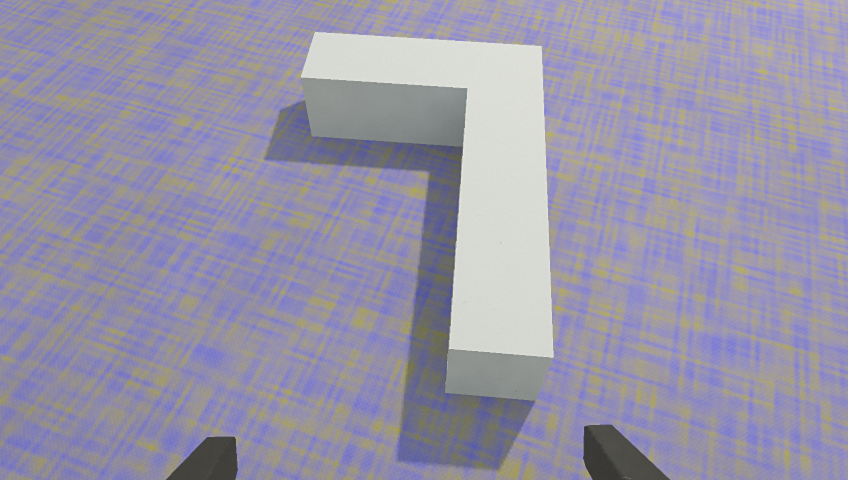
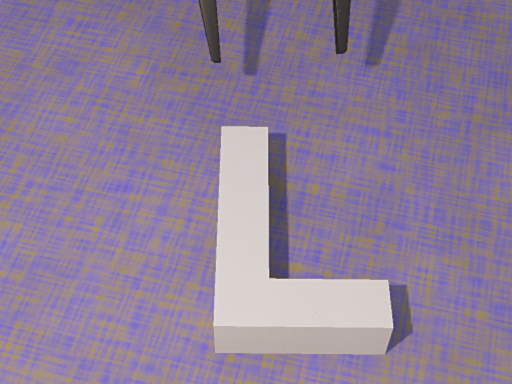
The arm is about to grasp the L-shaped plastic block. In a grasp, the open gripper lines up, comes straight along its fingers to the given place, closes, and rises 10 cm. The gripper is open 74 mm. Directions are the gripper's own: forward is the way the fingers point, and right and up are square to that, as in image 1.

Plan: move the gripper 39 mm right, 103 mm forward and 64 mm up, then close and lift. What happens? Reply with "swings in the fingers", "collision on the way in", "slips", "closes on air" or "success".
success

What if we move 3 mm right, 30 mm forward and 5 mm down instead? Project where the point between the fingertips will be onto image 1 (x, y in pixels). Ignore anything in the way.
(420, 410)

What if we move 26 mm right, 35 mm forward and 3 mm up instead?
(505, 373)

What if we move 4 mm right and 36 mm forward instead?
(425, 383)

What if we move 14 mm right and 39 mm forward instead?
(460, 379)
